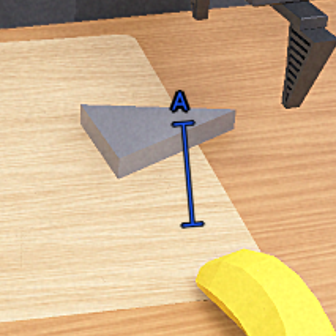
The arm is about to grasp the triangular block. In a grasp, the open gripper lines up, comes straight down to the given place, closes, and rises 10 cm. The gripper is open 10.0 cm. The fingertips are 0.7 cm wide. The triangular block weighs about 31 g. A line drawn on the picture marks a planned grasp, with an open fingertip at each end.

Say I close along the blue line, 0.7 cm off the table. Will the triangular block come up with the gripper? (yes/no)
no
